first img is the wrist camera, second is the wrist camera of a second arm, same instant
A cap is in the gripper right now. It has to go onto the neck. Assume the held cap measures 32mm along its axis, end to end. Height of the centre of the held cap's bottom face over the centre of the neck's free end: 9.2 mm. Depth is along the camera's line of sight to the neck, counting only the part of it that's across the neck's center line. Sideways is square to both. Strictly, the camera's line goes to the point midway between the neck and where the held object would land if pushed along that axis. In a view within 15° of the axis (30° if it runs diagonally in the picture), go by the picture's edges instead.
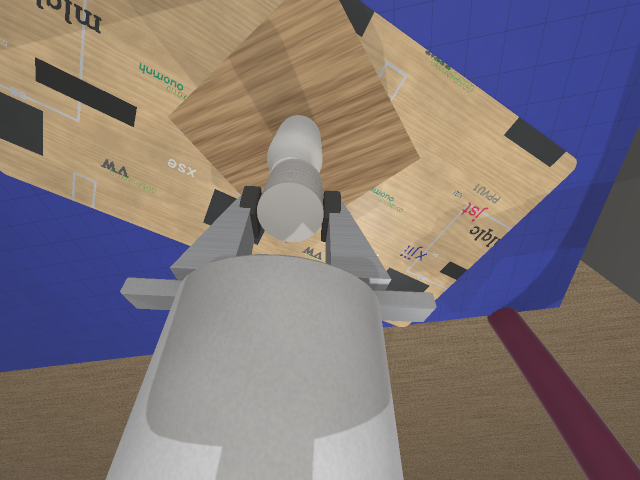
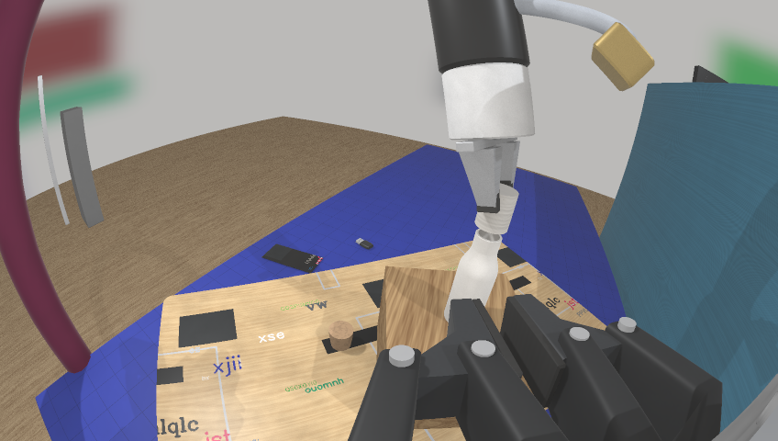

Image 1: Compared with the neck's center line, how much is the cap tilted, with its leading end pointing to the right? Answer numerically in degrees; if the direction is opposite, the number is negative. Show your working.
Leading end at [295, 185]
30 mm back along its center line: [290, 212]
If it were straight, that would be at [291, 212]
The difference has a component of 0.5 px to the left
At about 2.41 px/mm, that's 0.5 / 2.41 = 0.2 mm
Its rear end leans asin(0.2 / 30) = 0° that way
Final answer: 0
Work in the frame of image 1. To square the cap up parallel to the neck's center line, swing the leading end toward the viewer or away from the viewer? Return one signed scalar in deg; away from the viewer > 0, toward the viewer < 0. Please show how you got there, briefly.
Leading end at [295, 185]
30 mm back along its center line: [290, 212]
If it were straight, that would be at [291, 212]
The difference has a component of 0.1 px away from the viewer
At about 2.14 px/mm, that's 0.1 / 2.14 = 0.0 mm
Its rear end leans asin(0.0 / 30) = 0° that way
Final answer: 0
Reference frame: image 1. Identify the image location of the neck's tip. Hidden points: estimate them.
[291, 178]
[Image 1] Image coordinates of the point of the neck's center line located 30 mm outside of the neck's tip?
[286, 202]
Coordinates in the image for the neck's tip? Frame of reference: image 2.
[489, 234]
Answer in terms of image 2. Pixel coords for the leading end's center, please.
[491, 226]
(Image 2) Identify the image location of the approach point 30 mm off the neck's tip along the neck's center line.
[499, 201]
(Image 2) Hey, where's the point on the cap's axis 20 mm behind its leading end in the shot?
[497, 203]
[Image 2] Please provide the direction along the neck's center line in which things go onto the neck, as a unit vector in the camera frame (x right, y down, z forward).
[-0.12, 0.88, 0.47]
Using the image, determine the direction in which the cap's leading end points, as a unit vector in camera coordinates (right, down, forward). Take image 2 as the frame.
[-0.12, 0.88, 0.46]
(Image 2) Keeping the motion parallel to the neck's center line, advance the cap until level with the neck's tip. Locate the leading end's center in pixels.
[488, 235]
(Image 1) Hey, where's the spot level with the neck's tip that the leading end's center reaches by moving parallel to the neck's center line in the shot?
[296, 178]
